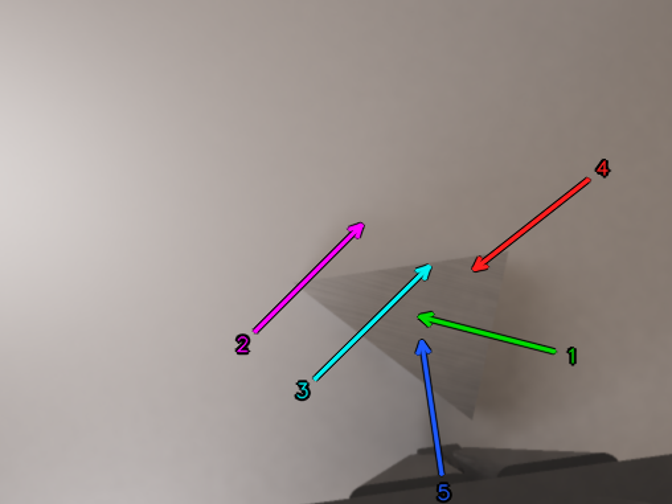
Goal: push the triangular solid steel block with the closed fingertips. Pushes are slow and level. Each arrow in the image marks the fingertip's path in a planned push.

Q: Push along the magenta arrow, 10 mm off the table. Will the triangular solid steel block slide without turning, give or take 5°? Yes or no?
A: No
